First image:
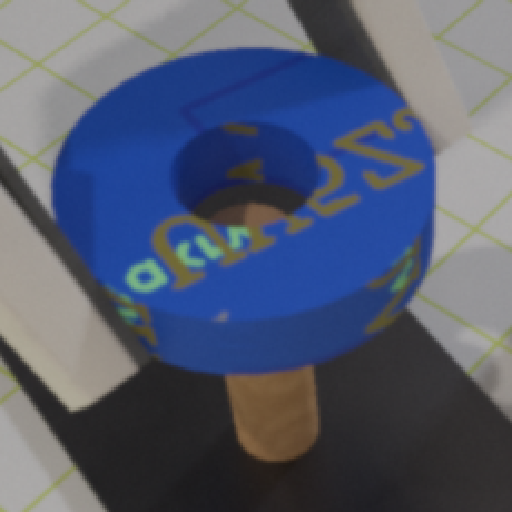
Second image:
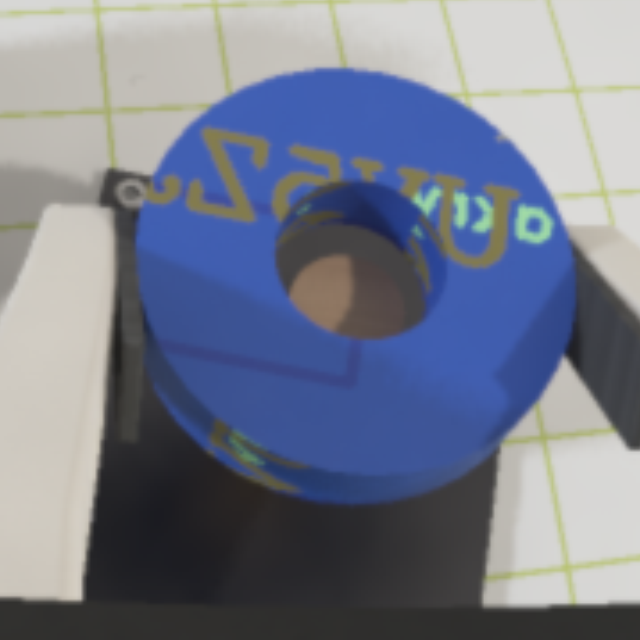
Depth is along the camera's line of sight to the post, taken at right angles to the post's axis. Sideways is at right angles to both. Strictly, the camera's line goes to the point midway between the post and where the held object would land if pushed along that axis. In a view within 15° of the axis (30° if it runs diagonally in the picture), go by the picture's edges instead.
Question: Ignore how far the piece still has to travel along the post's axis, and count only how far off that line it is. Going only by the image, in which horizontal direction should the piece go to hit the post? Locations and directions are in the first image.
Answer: Leftward
